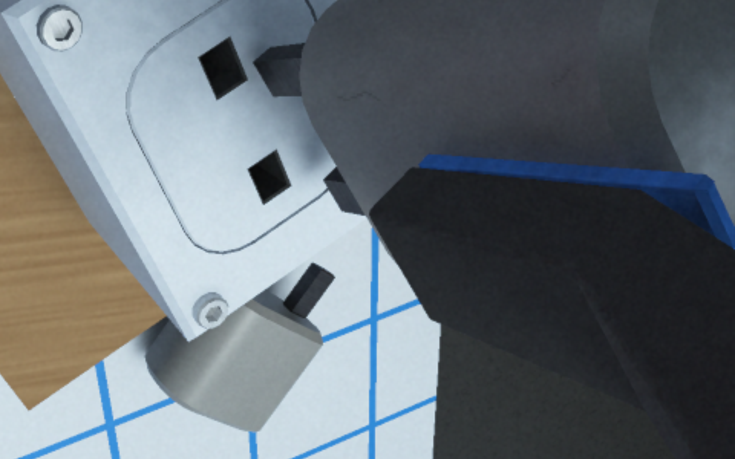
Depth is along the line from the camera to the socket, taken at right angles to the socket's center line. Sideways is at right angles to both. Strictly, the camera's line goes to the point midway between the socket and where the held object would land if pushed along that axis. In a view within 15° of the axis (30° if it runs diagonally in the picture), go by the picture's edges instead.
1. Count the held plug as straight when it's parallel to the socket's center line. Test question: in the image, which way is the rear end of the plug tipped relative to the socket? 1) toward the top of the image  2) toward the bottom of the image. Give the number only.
1
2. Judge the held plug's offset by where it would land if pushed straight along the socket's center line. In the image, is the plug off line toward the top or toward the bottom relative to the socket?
Toward the top
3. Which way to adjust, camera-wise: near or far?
Near.
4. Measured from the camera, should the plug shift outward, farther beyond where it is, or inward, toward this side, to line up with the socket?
Inward
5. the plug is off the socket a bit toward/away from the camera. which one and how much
away, 6.6 mm
